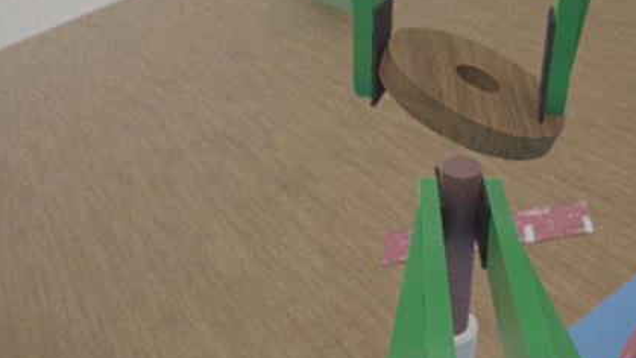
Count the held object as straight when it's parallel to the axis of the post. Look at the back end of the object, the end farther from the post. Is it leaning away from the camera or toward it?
Away
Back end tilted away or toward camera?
away
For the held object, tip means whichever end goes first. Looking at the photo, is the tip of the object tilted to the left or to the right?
To the left.
